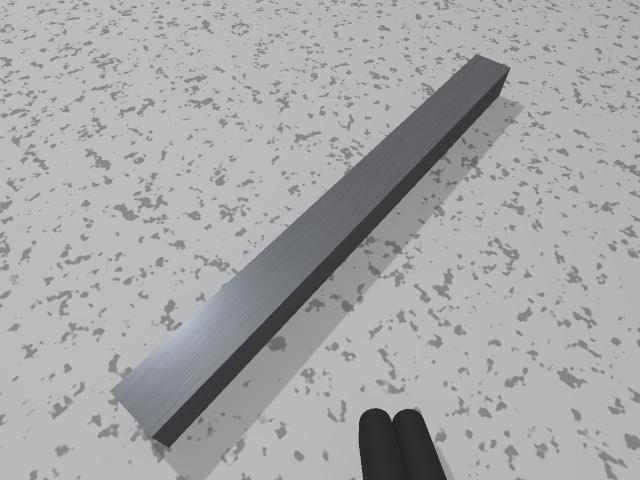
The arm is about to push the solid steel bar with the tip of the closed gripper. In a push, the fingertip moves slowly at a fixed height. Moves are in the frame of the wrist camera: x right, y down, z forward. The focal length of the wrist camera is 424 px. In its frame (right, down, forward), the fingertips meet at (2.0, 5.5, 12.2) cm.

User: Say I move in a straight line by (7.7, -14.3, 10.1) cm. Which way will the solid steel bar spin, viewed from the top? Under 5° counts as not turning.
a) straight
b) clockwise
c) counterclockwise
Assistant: a

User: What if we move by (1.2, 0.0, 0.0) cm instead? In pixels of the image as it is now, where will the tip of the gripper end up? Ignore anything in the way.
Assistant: (433, 431)
